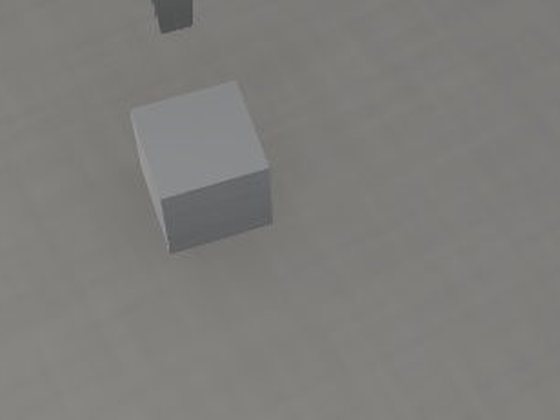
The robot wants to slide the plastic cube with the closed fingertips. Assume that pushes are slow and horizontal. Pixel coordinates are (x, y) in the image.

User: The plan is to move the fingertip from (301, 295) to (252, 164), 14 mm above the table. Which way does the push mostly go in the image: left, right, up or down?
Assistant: up

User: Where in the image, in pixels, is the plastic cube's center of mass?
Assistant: (202, 167)

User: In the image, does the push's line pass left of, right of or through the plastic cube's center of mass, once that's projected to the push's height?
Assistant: Right of it

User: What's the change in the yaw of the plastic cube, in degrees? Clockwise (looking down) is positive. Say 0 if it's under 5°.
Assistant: -20
